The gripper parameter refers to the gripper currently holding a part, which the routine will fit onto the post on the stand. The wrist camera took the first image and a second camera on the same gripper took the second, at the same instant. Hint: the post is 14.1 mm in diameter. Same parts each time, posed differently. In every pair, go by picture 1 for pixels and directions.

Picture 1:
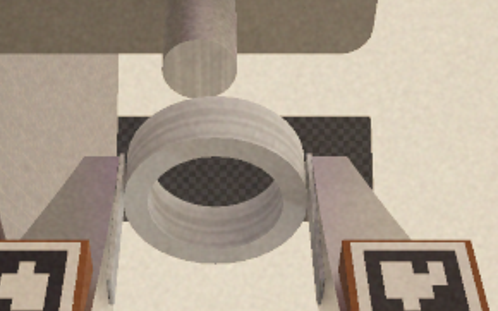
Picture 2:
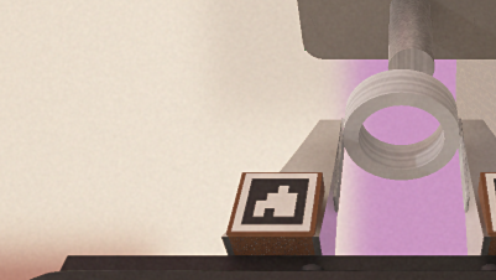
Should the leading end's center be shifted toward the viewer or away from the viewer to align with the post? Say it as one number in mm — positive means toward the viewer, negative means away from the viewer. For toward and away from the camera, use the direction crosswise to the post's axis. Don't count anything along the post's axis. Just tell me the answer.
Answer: +1.2
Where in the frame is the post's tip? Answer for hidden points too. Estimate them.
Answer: (199, 70)

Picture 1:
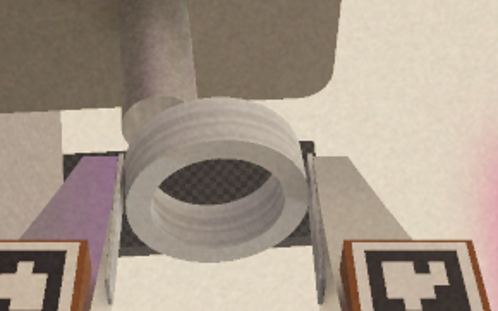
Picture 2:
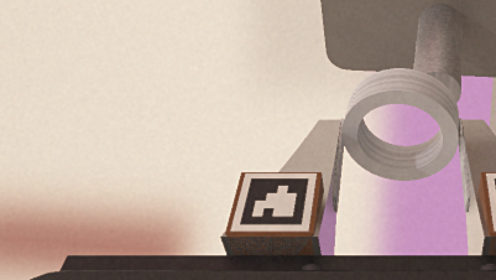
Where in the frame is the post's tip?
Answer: (160, 127)

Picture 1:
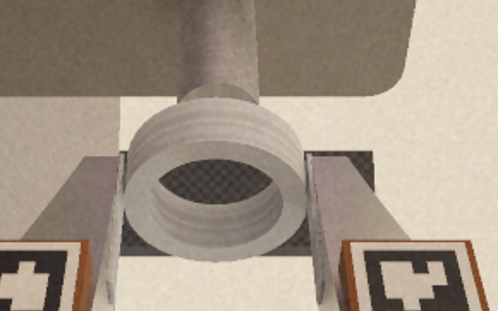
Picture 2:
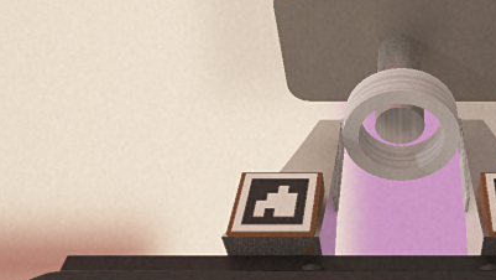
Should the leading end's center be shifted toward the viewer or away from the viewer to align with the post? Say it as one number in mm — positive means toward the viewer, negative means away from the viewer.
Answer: +7.2
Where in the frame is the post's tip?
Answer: (218, 116)

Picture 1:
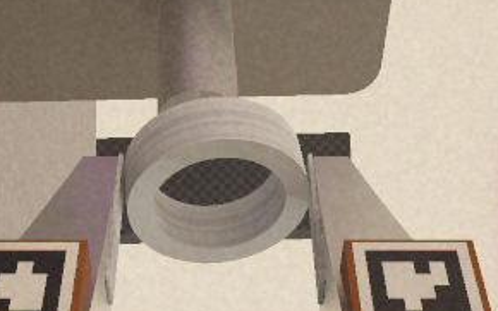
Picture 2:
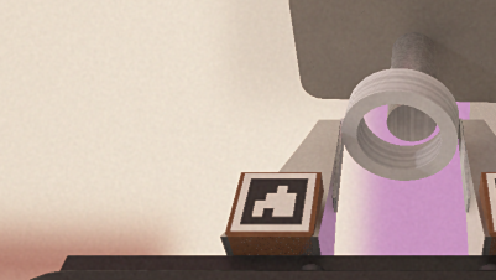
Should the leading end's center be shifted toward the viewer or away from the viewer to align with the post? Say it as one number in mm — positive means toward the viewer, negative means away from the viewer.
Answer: +6.0
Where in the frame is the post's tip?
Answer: (198, 122)
